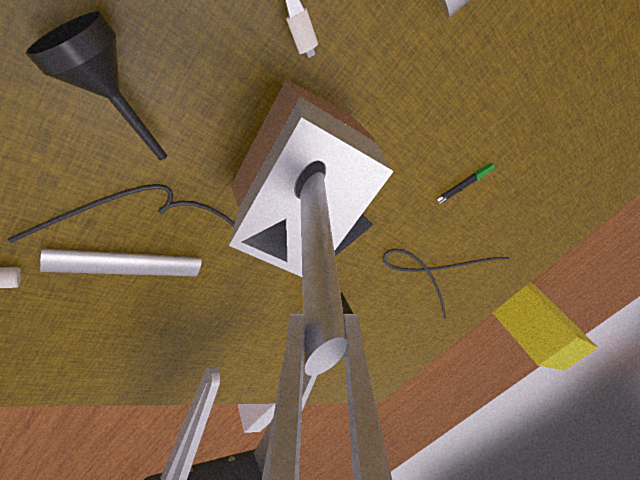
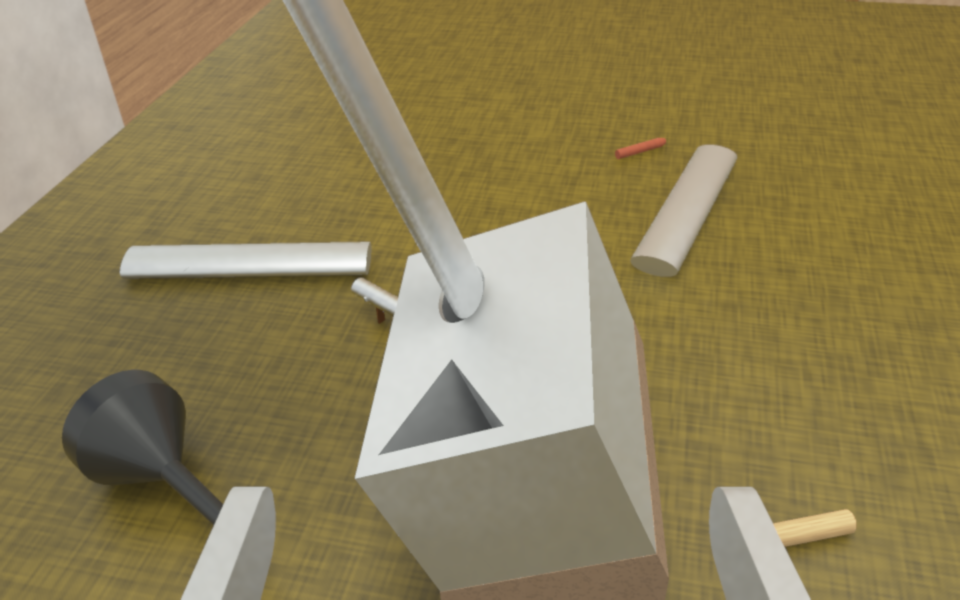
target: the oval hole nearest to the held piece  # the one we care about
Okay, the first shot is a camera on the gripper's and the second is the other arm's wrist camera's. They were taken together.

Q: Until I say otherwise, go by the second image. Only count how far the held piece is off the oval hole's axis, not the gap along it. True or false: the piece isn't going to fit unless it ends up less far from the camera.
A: False
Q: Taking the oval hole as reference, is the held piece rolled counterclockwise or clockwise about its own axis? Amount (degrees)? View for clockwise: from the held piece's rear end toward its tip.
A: Counterclockwise, 2°
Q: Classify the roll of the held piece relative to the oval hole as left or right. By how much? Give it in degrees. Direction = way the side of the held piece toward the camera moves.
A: Right, 2°
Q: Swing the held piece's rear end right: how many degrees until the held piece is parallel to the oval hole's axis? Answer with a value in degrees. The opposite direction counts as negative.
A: 0
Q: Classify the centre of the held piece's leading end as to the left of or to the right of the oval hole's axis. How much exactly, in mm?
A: Right, 2 mm
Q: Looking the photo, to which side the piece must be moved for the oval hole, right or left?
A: Left
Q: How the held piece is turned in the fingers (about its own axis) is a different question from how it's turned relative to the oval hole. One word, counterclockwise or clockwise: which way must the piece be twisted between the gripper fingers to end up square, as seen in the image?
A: counterclockwise
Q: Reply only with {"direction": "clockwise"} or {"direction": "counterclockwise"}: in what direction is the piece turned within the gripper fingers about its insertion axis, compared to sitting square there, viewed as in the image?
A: {"direction": "clockwise"}
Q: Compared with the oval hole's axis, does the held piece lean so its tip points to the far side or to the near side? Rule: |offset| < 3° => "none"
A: Far side
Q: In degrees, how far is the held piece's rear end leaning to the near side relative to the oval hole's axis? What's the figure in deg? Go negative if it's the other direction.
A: 4
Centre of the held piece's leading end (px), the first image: (311, 187)
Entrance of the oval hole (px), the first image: (310, 180)
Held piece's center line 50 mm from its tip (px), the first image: (316, 240)
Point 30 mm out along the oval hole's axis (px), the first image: (312, 205)
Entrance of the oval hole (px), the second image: (461, 292)
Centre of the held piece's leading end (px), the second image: (467, 292)
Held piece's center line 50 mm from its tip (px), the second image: (392, 150)
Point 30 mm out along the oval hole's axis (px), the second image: (417, 210)
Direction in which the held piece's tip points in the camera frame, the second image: [0.36, 0.70, 0.61]
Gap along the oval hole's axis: 2 mm
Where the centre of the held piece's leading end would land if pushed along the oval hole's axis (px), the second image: (469, 296)
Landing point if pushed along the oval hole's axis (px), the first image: (311, 186)
